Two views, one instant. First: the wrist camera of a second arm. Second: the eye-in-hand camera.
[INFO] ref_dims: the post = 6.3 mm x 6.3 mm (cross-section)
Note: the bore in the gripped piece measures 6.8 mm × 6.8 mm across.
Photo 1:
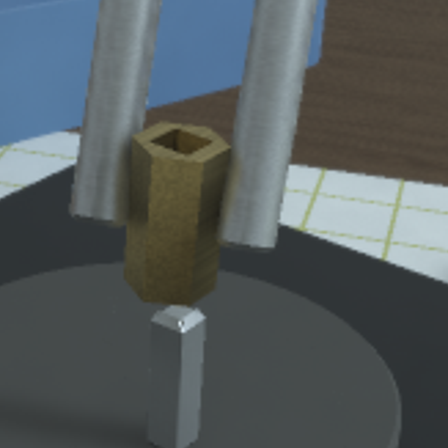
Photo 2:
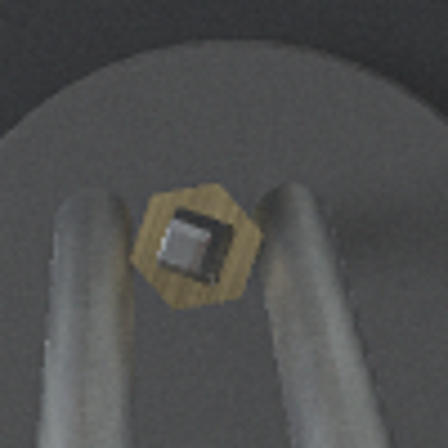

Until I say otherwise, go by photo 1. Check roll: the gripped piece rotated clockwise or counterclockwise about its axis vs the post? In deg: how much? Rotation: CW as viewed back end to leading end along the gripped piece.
counterclockwise, 2°
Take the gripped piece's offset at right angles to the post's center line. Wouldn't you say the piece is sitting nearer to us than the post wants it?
Yes
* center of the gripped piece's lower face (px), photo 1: (169, 285)
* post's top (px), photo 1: (178, 310)
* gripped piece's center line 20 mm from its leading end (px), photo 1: (179, 164)
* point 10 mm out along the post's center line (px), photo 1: (181, 253)
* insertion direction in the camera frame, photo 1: [-0.05, 0.83, 0.55]
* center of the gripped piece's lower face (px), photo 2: (192, 239)
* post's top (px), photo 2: (179, 249)
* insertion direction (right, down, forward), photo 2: [0.01, 0.00, 1.00]
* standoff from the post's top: 0.0050 m
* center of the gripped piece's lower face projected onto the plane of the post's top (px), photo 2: (189, 238)
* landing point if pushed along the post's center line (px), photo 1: (168, 313)
